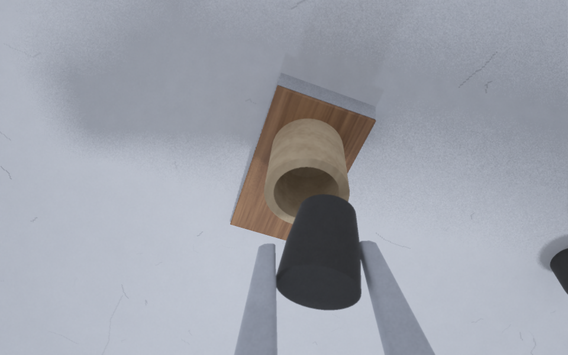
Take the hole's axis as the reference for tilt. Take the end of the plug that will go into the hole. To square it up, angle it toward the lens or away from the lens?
Away from the lens
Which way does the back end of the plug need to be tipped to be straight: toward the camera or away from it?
The back end needs to be tipped toward the camera.
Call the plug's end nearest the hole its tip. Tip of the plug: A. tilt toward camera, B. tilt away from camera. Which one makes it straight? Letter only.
B
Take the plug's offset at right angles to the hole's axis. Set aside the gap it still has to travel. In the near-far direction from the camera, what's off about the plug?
It's too far from the camera.
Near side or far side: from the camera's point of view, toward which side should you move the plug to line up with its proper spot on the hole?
Near side
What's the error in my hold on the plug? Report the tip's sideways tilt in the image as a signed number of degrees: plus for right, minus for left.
7.7°
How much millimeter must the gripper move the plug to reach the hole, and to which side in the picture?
7 mm to the left
